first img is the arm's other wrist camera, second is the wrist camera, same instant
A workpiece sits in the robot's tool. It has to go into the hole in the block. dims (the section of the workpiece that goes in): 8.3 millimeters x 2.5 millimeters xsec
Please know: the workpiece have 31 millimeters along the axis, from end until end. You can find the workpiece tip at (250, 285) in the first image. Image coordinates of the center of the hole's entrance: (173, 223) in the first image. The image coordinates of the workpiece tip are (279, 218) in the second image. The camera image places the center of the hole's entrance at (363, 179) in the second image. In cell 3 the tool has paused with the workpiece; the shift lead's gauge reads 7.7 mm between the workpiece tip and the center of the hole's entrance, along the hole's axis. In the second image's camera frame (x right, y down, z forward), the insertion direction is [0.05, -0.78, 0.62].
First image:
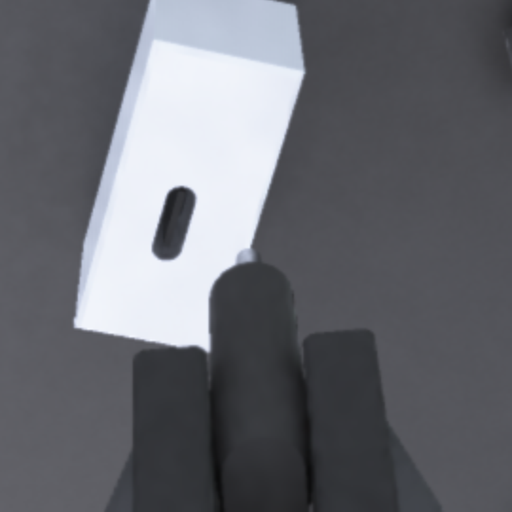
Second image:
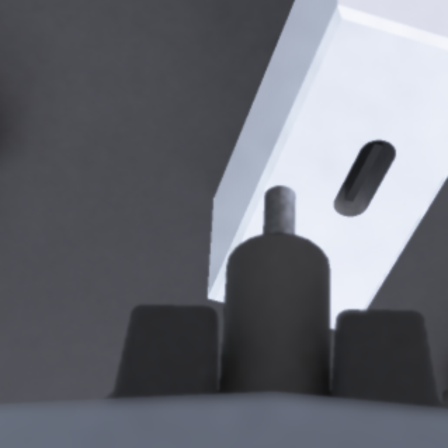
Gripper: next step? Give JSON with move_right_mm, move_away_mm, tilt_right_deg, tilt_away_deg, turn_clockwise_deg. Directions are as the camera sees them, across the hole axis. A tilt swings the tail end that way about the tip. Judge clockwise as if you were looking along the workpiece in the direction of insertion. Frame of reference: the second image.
{"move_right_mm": 7.1, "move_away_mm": 3.0, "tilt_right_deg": 1, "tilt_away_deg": -6, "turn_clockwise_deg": 18}
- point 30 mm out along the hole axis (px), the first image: (169, 436)
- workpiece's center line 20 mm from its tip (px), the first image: (259, 411)
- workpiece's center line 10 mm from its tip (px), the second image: (276, 317)
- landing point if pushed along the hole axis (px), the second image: (280, 156)
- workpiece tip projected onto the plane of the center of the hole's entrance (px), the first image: (247, 238)

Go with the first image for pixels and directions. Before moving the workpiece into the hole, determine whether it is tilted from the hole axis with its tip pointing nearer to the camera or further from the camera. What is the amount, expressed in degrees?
6 degrees further

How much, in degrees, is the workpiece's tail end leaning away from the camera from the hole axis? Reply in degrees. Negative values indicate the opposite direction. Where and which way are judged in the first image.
-6
